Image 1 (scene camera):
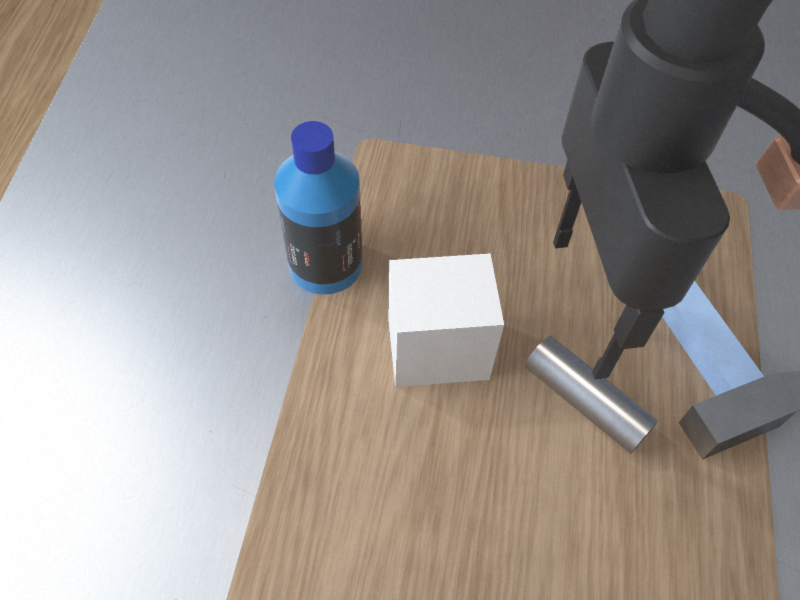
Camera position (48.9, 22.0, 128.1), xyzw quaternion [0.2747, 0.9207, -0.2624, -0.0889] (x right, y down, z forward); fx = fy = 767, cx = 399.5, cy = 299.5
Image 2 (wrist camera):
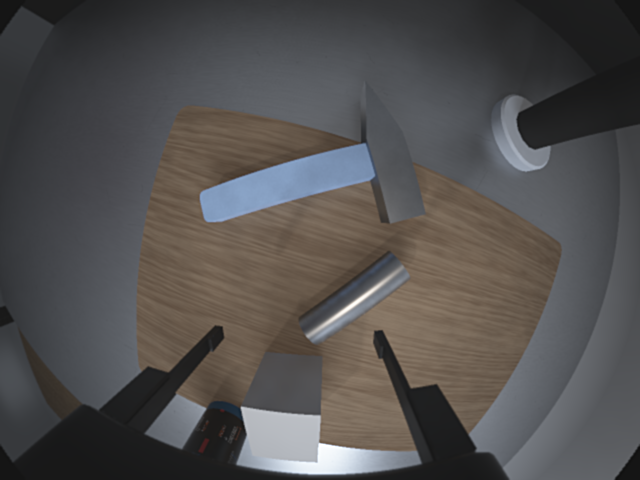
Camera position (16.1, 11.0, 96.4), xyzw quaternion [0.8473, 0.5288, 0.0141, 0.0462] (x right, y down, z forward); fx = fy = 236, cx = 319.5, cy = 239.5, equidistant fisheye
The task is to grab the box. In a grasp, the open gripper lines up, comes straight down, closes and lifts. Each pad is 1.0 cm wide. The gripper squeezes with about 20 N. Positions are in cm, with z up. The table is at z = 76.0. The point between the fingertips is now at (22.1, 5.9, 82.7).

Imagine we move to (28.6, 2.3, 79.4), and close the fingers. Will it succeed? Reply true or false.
true
